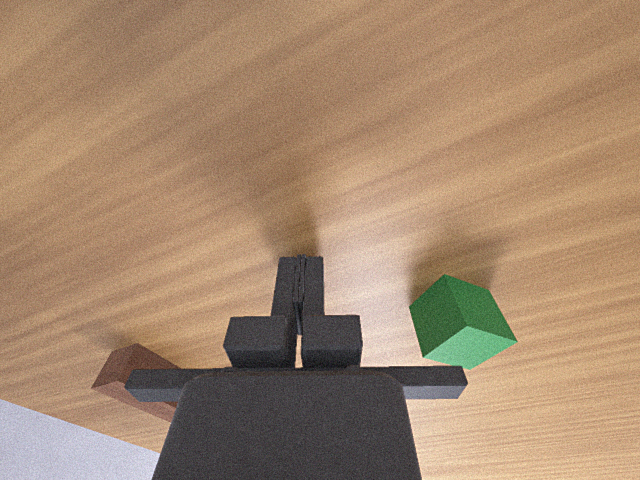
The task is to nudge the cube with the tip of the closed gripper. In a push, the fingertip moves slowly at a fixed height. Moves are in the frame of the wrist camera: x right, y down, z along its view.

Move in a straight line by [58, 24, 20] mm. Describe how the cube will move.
It slides, and turns counterclockwise by about 30° (seen from above).

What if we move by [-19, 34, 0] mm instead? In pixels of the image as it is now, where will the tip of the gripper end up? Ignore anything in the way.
[260, 351]

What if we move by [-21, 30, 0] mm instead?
[254, 342]
